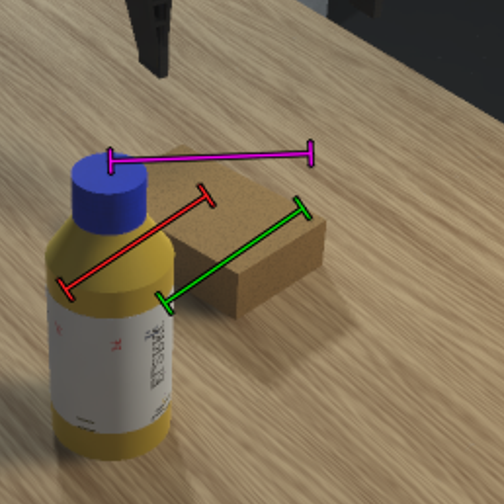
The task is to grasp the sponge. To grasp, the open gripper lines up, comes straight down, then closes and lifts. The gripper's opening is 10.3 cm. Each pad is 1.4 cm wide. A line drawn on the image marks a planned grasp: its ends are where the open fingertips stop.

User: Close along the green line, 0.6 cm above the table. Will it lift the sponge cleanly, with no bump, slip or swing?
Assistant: Yes.
